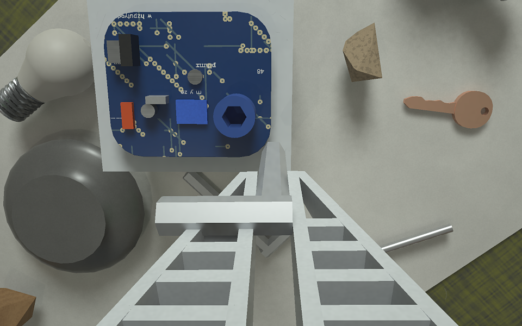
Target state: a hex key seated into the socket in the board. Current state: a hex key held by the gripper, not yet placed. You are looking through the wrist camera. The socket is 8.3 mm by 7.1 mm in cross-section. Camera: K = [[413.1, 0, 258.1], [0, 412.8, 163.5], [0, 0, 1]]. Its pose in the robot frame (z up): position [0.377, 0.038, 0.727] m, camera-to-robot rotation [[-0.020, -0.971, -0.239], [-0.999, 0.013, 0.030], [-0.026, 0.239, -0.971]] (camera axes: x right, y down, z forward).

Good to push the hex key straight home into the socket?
No. Shift the hex key 0.0131 m to the left and 0.0109 m toward the top of the picture. Then push it straight in.
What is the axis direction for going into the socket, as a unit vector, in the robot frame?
[0.00, 0.00, -1.00]
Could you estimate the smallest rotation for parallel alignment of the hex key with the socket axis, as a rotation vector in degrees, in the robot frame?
[1, -1, 0]
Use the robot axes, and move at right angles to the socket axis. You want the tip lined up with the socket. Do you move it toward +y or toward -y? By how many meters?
0.0129 m +y
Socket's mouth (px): x=234, y=117
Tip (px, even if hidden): x=273, y=151
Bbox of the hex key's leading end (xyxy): [264, 142, 282, 159]
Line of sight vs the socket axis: 9 degrees
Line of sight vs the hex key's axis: 11 degrees
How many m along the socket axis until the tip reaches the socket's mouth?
Can't tell exactly when looking along the axis: probably 0.0000 to 0.0120 m. A look from the side would help.
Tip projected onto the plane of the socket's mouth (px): x=273, y=149
